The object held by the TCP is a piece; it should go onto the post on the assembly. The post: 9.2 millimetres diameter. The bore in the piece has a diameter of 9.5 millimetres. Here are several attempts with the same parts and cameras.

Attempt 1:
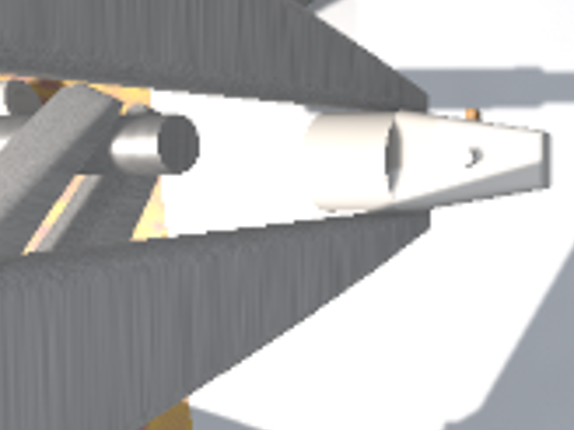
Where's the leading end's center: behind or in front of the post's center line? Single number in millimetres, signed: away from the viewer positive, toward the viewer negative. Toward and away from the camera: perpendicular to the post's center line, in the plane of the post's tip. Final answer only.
0.9
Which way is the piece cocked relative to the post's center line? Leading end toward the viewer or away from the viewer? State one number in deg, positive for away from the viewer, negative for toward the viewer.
-1
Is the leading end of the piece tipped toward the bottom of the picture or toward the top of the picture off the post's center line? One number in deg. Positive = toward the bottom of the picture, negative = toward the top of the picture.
0

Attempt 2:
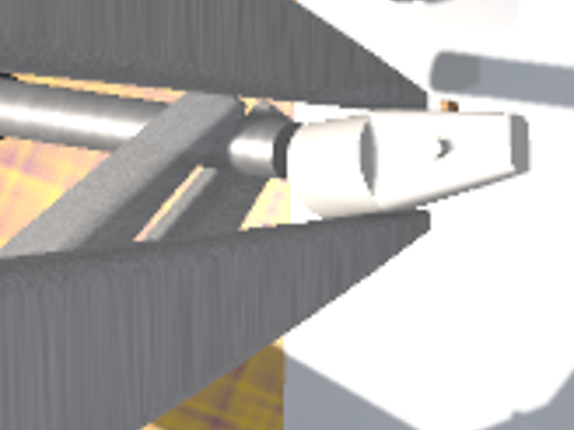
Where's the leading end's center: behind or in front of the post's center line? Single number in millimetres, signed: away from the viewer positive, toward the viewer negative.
2.5
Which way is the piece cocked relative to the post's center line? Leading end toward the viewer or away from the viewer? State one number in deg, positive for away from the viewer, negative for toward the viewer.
6
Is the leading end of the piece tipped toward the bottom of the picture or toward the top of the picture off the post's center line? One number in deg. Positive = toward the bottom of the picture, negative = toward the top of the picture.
15

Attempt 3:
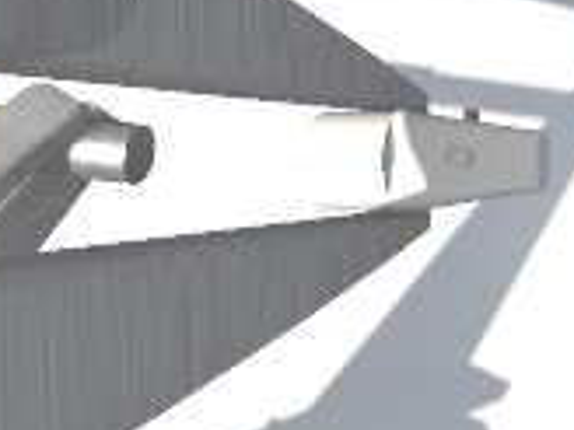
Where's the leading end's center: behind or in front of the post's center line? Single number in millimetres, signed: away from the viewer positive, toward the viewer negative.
-2.6
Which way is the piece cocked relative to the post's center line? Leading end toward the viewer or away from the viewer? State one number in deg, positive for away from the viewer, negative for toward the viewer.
14
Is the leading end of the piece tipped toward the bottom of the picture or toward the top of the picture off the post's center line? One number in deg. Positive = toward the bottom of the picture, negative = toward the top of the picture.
8

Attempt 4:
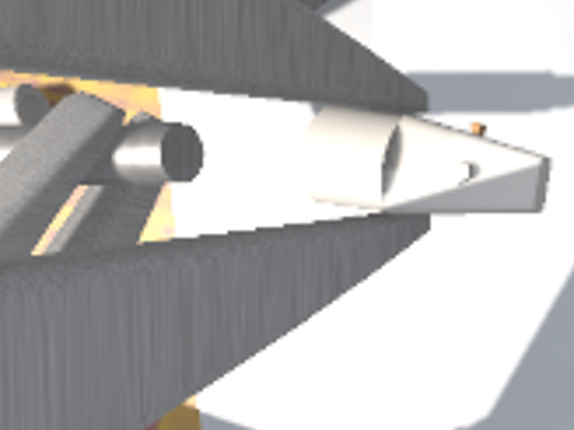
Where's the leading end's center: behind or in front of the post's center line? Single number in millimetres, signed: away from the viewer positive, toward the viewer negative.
3.5
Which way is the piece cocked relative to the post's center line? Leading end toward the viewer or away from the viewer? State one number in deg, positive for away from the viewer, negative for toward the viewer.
0
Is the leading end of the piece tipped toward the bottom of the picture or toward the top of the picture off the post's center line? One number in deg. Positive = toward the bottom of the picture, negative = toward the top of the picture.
-9

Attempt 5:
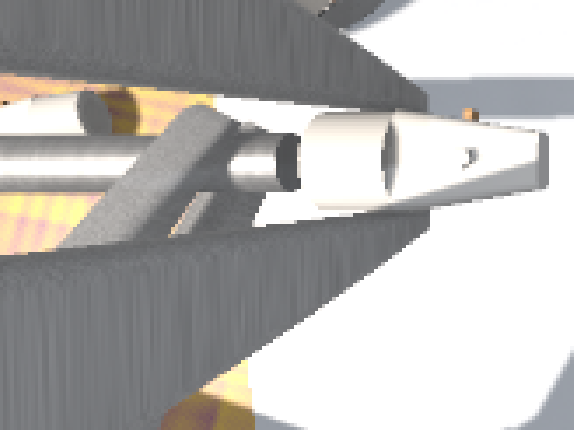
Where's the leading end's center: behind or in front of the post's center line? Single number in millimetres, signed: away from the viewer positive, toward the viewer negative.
0.0
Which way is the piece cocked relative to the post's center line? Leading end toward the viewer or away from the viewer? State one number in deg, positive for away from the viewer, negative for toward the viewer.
0
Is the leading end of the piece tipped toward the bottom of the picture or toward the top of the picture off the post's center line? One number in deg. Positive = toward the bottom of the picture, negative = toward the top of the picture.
0

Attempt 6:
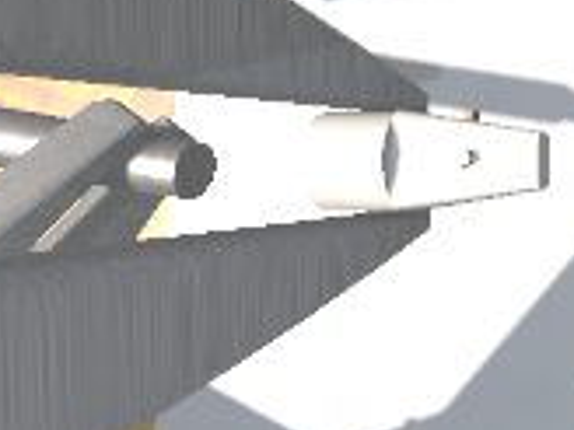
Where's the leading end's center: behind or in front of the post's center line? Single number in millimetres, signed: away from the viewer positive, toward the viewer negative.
1.0
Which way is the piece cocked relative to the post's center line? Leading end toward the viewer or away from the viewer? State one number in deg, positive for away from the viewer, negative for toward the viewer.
2
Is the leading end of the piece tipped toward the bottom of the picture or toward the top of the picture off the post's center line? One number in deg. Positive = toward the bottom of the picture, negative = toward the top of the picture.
10

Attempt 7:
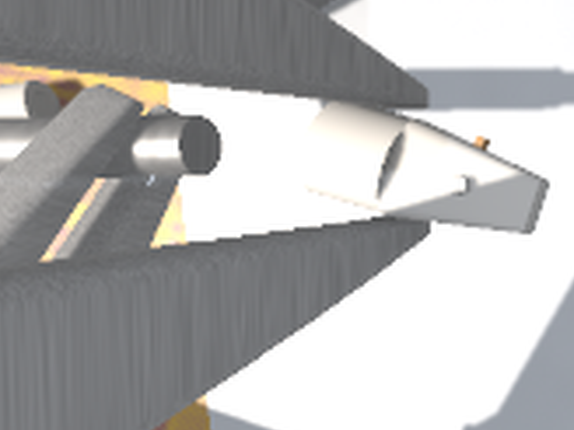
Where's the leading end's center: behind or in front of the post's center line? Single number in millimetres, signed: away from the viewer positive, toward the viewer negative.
4.2
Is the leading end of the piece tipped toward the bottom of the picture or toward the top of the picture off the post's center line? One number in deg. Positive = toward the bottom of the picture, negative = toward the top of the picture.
-17

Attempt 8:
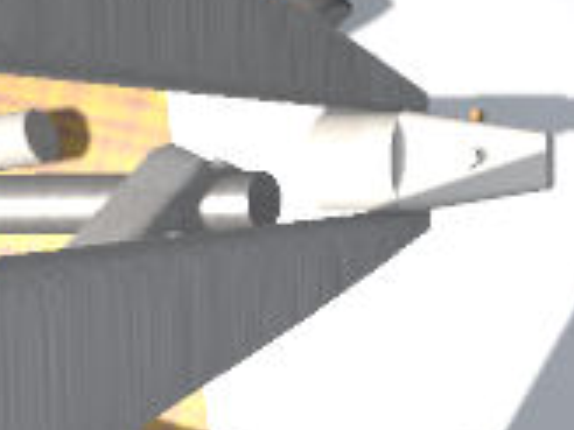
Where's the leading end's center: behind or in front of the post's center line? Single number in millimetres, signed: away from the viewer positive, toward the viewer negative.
-0.1
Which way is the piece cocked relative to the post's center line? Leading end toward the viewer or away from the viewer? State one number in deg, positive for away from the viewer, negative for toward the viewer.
-1
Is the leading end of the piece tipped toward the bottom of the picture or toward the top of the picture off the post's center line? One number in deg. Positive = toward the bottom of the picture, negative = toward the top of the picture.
0
